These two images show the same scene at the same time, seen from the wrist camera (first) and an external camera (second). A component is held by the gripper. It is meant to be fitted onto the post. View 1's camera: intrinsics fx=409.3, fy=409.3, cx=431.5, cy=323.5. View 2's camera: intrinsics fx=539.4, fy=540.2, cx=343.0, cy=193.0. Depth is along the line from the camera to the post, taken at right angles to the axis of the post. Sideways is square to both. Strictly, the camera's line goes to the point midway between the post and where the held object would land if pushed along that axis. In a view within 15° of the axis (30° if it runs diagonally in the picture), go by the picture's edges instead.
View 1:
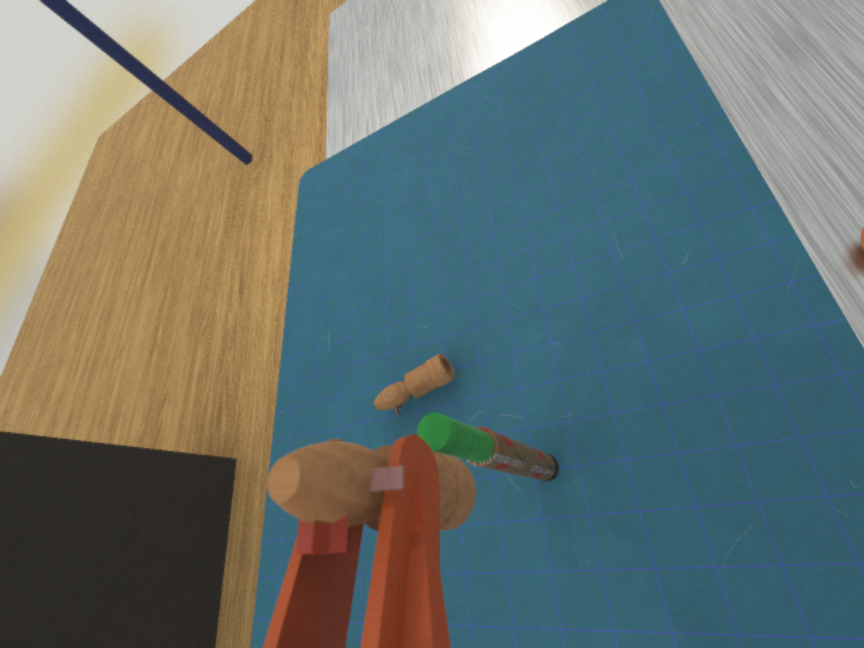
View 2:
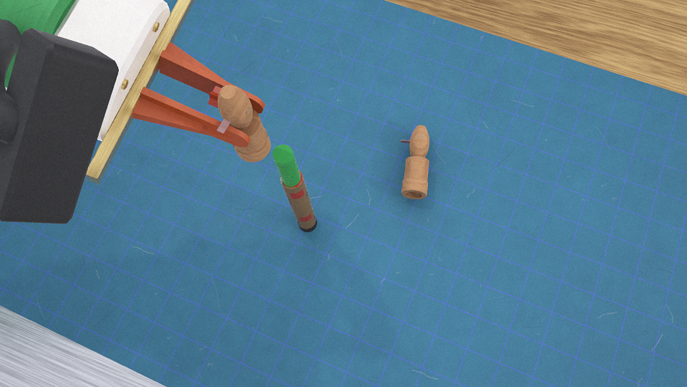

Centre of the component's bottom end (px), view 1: (444, 491)
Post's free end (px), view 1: (433, 431)
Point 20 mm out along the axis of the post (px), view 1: (398, 420)
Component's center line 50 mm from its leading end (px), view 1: (328, 482)
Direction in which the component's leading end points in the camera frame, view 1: [0.48, 0.36, 0.80]
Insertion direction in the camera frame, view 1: [0.48, 0.36, 0.80]
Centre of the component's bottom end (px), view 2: (253, 146)
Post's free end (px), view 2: (282, 153)
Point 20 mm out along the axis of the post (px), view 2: (277, 138)
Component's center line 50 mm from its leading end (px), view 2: (233, 103)
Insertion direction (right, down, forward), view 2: [0.04, 0.35, 0.94]
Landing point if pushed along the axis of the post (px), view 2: (253, 146)
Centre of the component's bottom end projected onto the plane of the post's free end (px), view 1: (444, 491)

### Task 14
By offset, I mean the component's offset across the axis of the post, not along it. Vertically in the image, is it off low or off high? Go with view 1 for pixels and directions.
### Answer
Low

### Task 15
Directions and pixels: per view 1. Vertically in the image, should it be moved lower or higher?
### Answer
Higher

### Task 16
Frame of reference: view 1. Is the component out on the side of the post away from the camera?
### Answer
No

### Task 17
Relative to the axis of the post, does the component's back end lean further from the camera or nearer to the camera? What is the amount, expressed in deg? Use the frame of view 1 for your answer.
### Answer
0 degrees

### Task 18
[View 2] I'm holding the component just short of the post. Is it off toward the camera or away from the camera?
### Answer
It's off away from the camera.

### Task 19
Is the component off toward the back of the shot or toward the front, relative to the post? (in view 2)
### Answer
Toward the back
